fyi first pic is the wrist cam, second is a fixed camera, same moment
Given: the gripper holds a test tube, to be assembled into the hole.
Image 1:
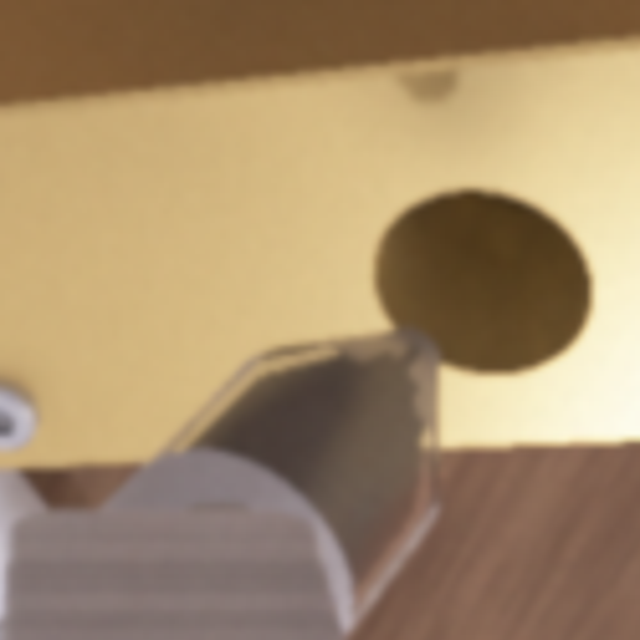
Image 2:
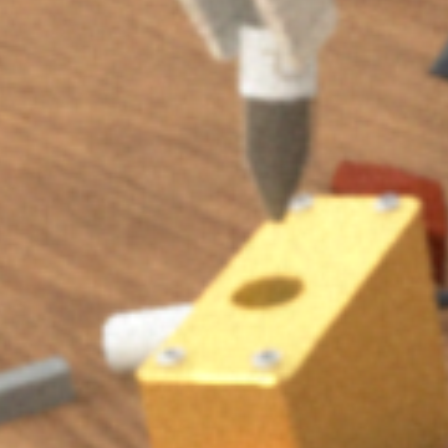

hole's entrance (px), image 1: (482, 284)
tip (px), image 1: (413, 353)
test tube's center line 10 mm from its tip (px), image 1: (344, 432)
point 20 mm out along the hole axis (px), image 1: (435, 462)
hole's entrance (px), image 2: (268, 292)
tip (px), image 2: (277, 222)
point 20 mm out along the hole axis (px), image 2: (249, 194)
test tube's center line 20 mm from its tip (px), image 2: (278, 115)
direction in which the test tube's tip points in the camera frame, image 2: [-0.03, 0.97, 0.25]
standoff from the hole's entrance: 14 mm
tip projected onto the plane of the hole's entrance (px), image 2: (289, 288)
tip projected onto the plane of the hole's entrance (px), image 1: (446, 238)
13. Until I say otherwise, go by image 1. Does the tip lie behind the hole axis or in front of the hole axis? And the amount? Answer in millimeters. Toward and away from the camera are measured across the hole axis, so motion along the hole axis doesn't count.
3 mm in front
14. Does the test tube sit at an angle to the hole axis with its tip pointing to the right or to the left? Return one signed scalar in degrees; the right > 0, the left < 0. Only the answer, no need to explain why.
14.0
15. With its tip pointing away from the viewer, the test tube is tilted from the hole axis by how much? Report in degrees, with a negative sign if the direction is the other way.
0.3
